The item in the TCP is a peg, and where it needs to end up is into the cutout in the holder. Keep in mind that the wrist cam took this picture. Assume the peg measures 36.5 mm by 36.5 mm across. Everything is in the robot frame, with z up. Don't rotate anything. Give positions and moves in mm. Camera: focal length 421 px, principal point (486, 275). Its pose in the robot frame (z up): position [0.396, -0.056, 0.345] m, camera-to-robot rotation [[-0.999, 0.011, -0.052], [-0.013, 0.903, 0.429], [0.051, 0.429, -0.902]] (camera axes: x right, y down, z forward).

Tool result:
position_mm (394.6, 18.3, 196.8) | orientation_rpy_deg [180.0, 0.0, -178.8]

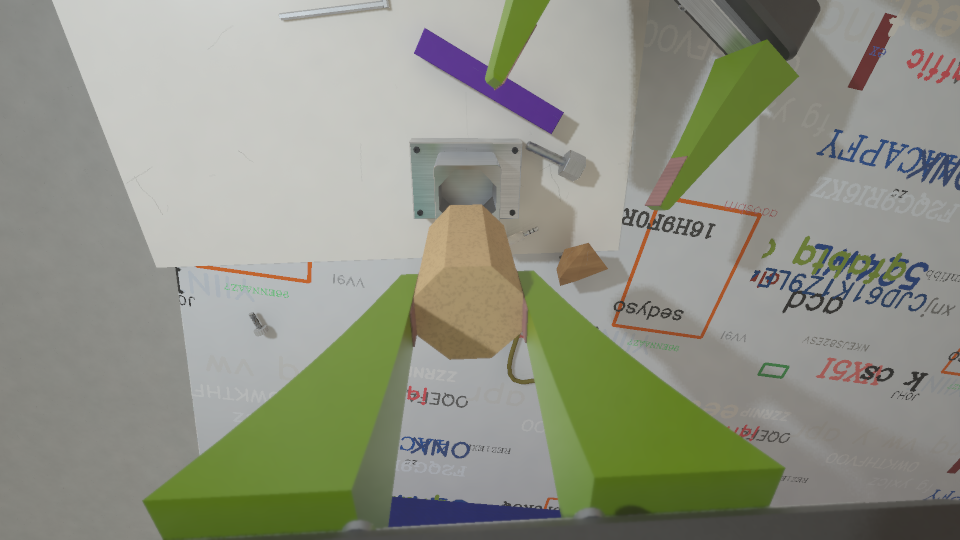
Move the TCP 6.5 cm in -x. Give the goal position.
(329.6, 18.3, 196.8)
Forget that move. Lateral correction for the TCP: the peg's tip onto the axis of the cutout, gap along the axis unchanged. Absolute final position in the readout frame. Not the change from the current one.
(393.4, 17.2, 196.8)
